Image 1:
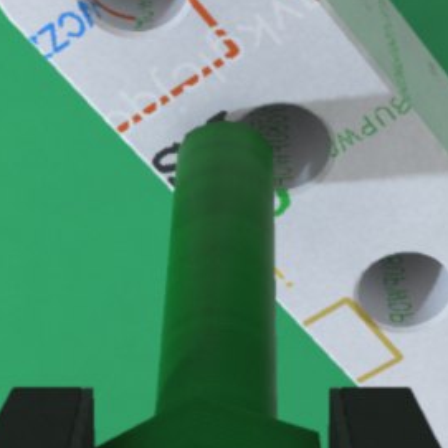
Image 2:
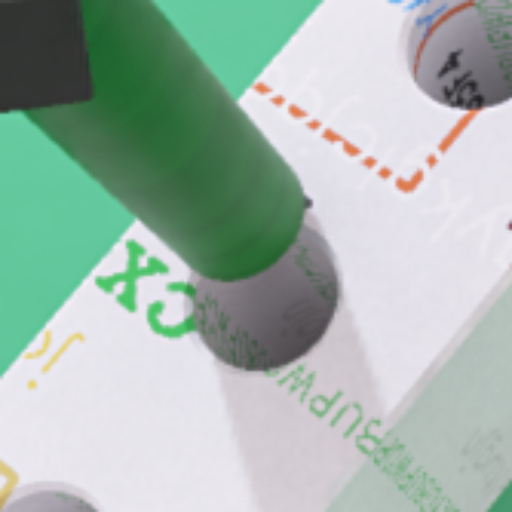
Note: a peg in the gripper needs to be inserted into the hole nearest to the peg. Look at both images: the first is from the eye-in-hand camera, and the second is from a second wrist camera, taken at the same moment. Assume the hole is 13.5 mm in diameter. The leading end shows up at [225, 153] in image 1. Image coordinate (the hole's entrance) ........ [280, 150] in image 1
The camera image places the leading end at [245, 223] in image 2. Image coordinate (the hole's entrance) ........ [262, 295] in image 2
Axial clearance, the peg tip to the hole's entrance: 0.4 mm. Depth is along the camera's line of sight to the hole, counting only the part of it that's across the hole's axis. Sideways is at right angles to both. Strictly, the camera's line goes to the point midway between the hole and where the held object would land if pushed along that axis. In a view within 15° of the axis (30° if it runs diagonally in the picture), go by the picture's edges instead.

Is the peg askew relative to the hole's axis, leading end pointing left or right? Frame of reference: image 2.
Right
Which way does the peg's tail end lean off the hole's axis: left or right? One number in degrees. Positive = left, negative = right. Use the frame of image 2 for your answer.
2
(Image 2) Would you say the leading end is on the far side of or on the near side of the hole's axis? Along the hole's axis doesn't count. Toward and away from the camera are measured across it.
Far side
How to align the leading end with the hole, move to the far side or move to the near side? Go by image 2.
Near side
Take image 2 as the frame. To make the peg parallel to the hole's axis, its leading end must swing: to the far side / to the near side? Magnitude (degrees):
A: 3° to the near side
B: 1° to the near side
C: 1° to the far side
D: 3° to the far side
D
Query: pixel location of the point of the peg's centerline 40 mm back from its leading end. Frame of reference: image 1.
[217, 372]
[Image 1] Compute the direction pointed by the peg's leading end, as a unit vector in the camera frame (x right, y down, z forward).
[0.02, -0.59, 0.80]
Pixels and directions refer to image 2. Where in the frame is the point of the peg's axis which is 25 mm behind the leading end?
[118, 88]
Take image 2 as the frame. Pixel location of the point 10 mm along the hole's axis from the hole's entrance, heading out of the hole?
[223, 251]
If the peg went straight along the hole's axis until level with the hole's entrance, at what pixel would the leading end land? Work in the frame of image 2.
[247, 225]
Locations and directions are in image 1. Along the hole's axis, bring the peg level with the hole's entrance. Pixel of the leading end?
[225, 151]
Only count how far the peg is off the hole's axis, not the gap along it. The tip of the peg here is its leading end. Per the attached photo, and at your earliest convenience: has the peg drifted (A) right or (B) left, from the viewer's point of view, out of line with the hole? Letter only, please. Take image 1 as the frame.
B
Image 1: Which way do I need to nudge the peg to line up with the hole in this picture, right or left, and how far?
Right, 7.1 mm
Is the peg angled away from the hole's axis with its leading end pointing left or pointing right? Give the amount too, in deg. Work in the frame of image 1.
Right, 2°
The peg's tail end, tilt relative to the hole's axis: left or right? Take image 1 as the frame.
Left
